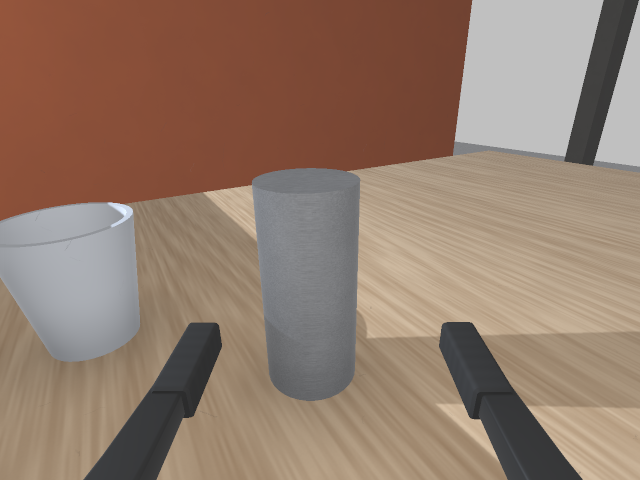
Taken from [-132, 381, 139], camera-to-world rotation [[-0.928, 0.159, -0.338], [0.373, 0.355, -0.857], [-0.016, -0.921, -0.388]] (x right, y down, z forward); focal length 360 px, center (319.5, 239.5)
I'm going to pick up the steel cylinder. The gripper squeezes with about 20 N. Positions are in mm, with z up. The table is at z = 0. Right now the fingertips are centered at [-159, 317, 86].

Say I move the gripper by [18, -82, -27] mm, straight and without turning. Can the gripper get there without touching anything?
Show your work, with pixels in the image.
Path of the gripper's tip: [329, 334] to [219, 286]
Height above the table: 86 mm to 59 mm
After 79 mm, a finger hits the steel cylinder at [301, 295].
Answer: No.
